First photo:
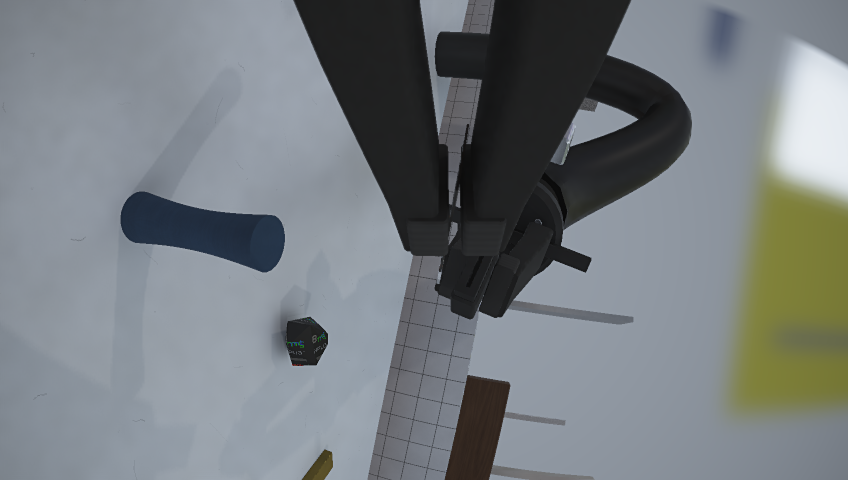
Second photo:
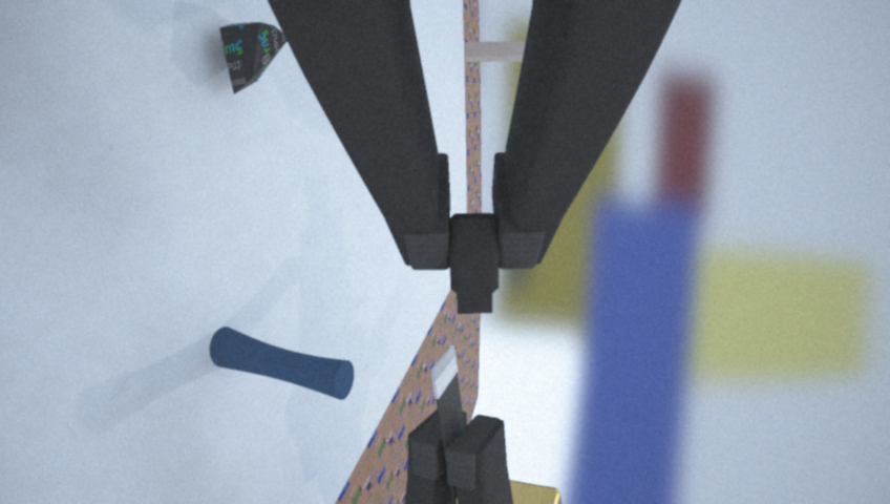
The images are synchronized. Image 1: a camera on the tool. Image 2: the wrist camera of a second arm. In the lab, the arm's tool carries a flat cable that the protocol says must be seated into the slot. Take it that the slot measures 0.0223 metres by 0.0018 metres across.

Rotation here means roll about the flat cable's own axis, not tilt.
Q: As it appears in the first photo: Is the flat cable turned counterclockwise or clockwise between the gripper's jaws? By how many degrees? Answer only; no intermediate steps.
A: 9 deg clockwise
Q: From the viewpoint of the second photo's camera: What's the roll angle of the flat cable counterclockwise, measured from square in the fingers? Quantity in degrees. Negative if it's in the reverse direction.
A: 9
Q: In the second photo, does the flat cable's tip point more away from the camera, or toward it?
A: toward
